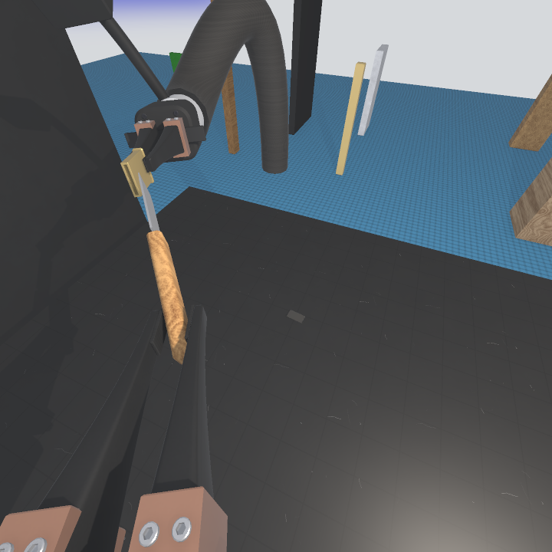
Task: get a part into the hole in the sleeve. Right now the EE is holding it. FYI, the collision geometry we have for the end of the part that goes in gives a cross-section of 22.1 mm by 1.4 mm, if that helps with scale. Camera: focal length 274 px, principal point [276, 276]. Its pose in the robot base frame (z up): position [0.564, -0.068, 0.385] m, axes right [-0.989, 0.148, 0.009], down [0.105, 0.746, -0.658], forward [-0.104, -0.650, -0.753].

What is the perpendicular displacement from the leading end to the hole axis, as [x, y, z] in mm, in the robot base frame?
[12.1, -0.6, 0.2]
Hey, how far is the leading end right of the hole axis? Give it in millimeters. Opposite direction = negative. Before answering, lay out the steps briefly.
Leading end at [144, 184], hole at [131, 180]
Gap along the axis ≈ 8.9 mm
Pushed straight in, it lands at [147, 180]
Its miss has a component of 16.5 px right
Scale that way ≈ 1.36 px/mm
Offset = 16.5 / 1.36 = 12.1 mm
Answer: +12.1
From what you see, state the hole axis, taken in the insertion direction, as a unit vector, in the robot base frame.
[-0.05, -0.98, -0.17]
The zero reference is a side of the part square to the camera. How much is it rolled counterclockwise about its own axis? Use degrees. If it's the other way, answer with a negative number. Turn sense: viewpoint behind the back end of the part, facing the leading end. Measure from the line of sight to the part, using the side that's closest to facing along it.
+11
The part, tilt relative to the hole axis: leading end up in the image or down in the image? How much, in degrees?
up, 20°
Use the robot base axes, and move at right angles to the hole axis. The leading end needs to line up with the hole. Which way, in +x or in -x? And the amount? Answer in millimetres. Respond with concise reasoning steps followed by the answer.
Move right ≈ -12.1 mm, along [-1.00, 0.05, -0.01]
Move down in the image ≈ -0.1 mm, along [0.02, 0.17, -0.98]
x: -12.1 × -1.0 + -0.1 × 0.02 = 12.1 mm
Answer: +x, 12.1 mm
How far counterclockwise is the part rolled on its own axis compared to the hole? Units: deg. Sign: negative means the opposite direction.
0
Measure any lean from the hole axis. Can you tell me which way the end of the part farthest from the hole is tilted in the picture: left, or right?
Right
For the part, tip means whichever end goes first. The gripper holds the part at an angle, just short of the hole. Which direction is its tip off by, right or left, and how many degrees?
Left, 17 degrees
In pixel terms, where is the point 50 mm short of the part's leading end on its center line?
[156, 234]
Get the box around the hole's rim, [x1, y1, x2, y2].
[123, 164, 138, 195]
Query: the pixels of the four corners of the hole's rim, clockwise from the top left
[123, 165], [126, 164], [138, 195], [135, 195]
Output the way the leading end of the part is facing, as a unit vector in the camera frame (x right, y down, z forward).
[-0.37, -0.81, 0.45]
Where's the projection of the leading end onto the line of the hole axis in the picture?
[127, 184]
